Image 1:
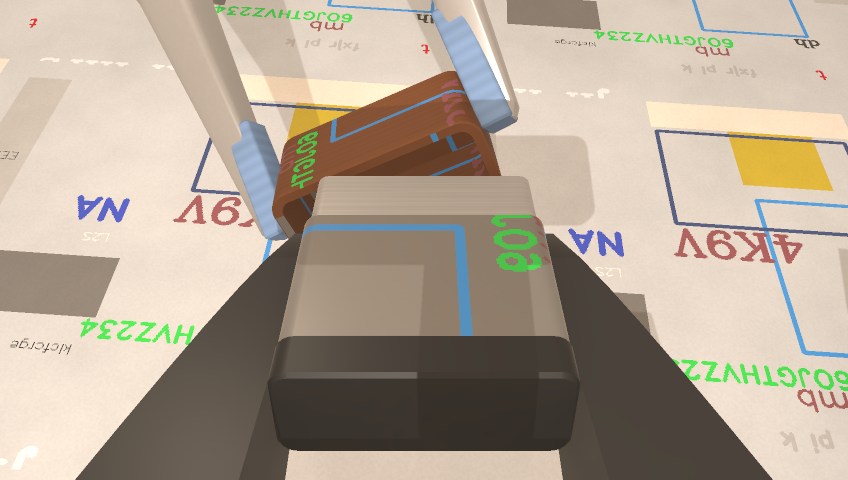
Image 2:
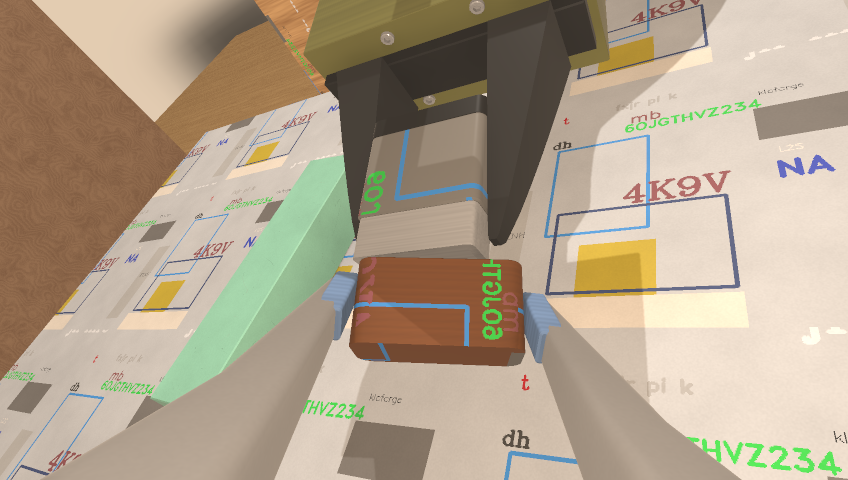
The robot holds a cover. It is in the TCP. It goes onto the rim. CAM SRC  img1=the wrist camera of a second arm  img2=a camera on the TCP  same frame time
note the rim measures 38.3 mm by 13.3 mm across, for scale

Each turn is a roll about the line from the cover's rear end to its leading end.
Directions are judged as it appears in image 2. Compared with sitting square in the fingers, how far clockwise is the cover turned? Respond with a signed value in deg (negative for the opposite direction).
-7

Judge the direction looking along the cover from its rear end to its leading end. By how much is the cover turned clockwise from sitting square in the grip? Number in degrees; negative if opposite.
-7

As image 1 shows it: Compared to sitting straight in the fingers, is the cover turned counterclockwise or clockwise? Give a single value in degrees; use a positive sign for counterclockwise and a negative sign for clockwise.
-7
